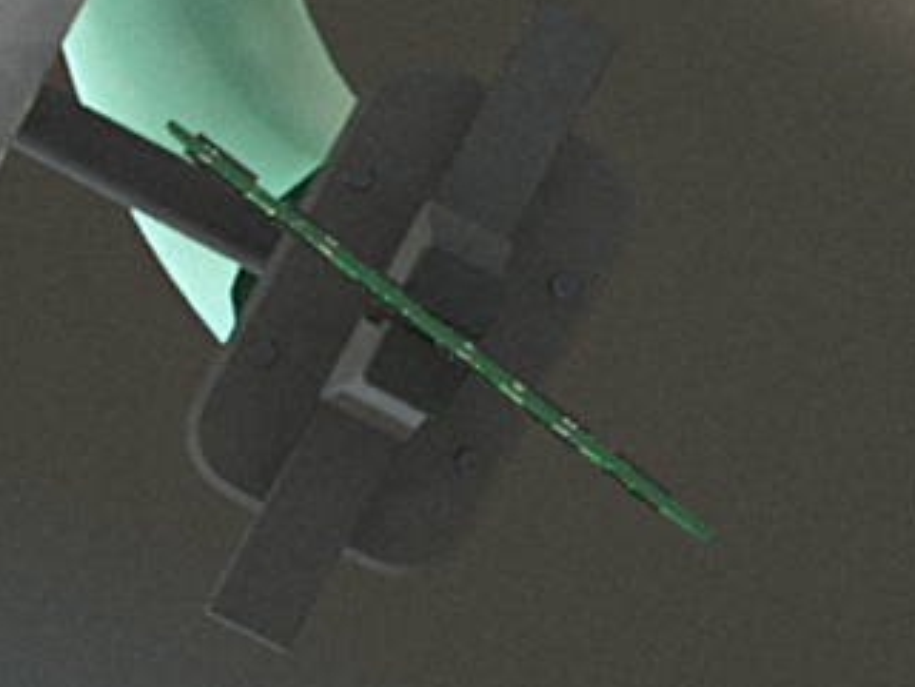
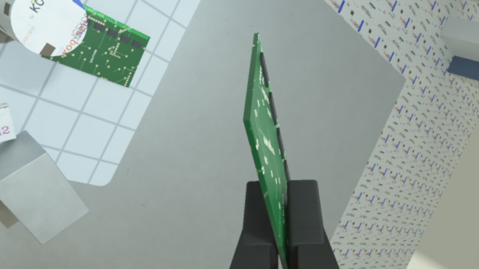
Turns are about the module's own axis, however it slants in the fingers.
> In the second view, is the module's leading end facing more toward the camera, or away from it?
Away
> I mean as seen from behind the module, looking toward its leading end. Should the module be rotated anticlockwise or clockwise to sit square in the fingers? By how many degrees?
9° clockwise
